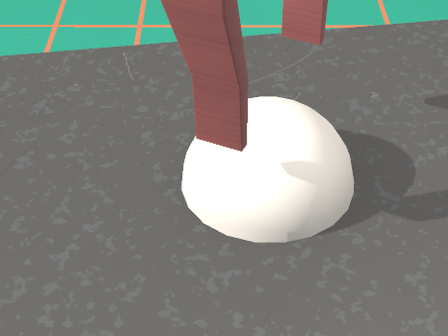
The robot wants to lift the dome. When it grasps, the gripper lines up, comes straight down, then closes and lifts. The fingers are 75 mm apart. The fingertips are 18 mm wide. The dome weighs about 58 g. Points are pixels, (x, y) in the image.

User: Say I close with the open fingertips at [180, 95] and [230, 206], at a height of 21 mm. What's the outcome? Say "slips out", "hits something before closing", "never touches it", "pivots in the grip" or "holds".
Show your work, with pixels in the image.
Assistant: Way in: clear.
The fingers overlap it by 10 mm from their tips.
They meet a corner or a slope.
That's too steep for friction to hold.
Answer: slips out
